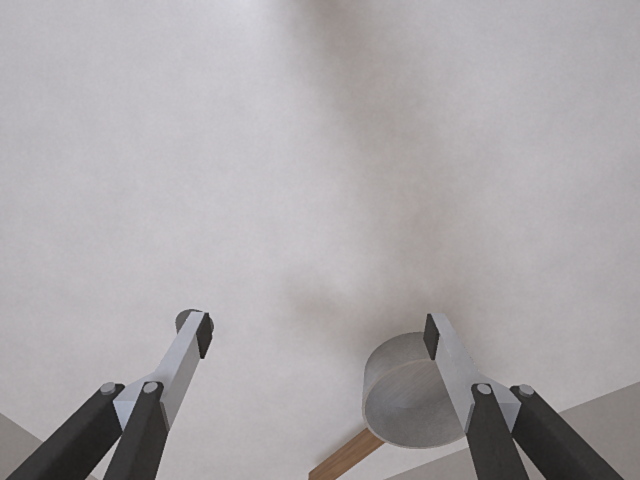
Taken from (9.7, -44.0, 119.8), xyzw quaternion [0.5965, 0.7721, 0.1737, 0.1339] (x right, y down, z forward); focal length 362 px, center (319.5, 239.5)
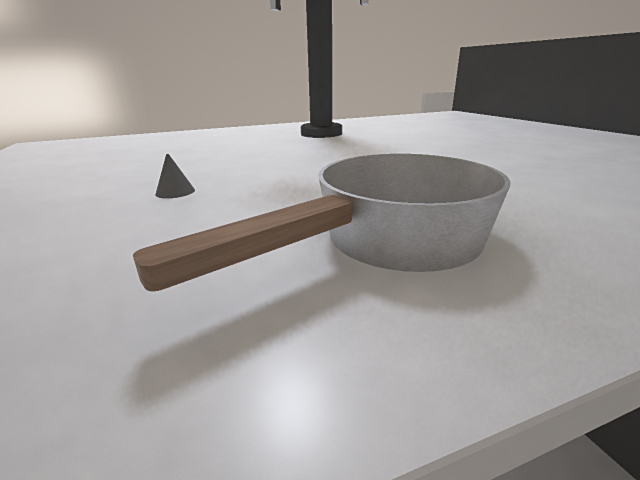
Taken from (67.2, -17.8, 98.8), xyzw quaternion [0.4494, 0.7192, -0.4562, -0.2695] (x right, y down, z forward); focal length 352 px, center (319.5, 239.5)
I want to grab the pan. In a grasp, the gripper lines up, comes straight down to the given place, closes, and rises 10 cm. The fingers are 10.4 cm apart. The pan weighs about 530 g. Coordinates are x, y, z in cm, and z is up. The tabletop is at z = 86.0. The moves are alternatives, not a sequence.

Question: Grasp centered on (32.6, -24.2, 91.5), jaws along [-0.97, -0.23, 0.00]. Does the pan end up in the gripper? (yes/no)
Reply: no

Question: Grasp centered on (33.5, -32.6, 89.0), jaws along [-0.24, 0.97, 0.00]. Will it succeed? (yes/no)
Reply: no
